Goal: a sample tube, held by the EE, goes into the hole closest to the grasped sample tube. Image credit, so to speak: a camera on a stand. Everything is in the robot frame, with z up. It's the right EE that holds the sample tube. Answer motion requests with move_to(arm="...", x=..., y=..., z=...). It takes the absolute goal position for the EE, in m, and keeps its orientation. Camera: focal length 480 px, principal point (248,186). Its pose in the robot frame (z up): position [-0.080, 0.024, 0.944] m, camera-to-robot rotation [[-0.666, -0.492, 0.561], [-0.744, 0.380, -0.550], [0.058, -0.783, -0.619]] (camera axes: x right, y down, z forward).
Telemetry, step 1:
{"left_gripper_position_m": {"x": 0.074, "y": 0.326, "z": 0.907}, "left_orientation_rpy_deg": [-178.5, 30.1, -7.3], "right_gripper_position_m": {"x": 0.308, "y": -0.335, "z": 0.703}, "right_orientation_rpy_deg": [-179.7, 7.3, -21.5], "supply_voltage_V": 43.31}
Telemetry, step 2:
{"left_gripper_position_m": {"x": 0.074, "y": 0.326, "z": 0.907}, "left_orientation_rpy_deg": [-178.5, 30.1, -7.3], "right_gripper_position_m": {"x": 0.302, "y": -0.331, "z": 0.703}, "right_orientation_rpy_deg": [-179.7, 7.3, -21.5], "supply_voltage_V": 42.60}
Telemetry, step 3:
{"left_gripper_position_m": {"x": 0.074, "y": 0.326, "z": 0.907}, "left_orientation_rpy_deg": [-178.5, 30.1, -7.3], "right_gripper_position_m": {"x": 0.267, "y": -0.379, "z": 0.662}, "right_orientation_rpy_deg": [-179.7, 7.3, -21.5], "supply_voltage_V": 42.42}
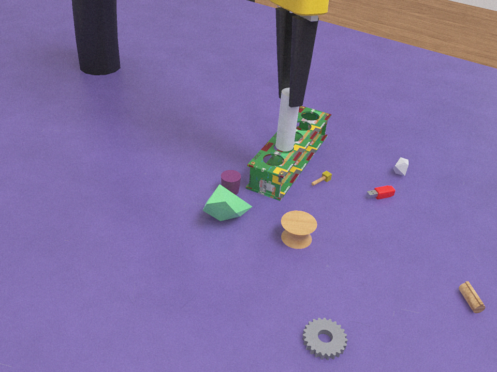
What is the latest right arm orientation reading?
[-179.7, 7.3, -21.5]
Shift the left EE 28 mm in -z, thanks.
move_to(arm="left", x=0.074, y=0.326, z=0.879)
